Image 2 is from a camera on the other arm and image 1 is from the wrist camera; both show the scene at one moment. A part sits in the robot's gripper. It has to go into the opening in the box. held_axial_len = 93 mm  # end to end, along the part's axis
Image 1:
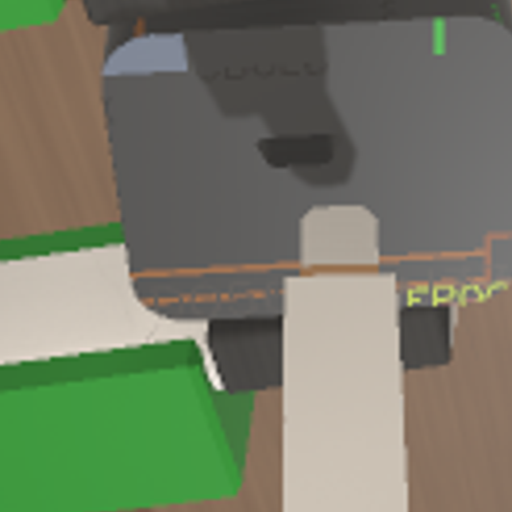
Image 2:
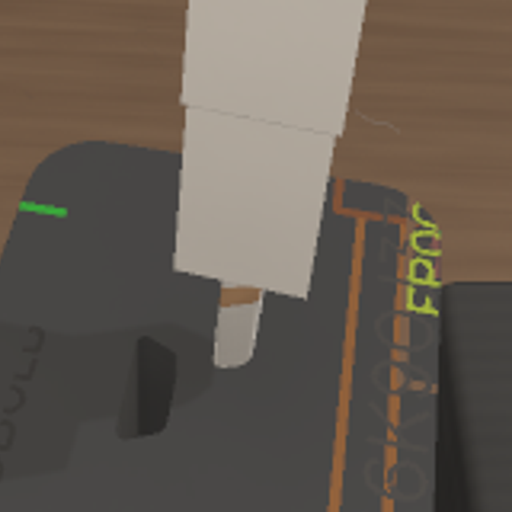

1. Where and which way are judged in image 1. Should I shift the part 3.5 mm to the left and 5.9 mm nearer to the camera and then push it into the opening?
Not yet. Tilt the part's back end 2 degrees nearer to the camera, pivoting on its tip. Then make that move, and push it straight in.
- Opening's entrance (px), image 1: (299, 151)
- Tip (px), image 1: (338, 213)
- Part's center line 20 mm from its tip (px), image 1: (341, 354)
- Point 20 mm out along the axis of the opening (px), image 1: (304, 279)
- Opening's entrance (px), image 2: (149, 388)
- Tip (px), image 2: (237, 339)
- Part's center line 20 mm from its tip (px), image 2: (260, 164)
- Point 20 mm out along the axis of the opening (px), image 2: (150, 210)
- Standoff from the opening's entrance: 2.6 mm
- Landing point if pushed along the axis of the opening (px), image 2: (236, 360)
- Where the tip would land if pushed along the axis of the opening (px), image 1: (337, 197)

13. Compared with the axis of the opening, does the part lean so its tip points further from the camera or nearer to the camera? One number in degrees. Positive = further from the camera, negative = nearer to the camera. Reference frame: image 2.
+2

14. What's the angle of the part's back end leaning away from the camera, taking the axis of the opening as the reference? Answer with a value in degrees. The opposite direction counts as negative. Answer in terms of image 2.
-2

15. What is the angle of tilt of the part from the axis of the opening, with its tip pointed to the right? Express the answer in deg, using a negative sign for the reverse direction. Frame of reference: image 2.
-2

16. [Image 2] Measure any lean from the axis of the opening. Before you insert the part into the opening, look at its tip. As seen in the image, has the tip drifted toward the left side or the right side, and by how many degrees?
The left side, 2 degrees
